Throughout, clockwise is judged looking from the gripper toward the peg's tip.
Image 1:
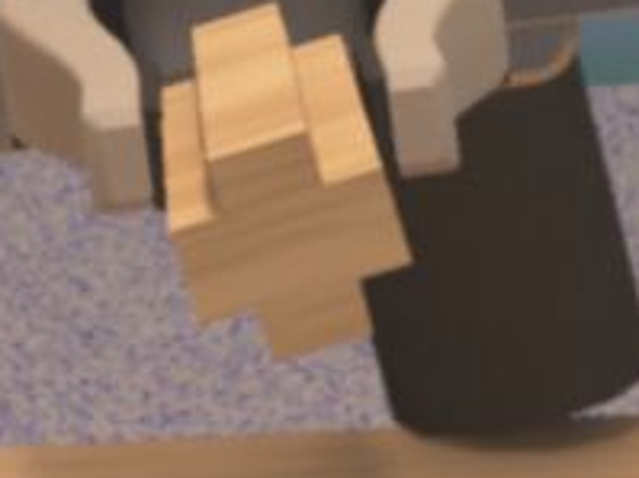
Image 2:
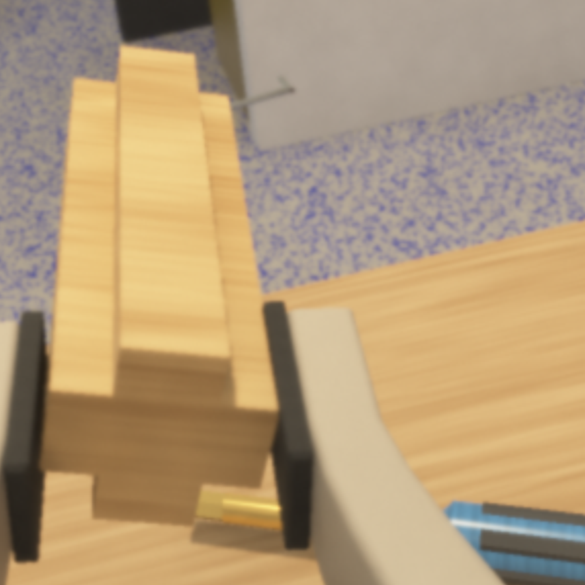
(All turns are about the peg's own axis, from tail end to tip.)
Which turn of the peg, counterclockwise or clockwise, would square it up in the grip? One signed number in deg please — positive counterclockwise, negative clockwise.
10
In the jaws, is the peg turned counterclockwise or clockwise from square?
Clockwise
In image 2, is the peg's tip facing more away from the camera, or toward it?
Away
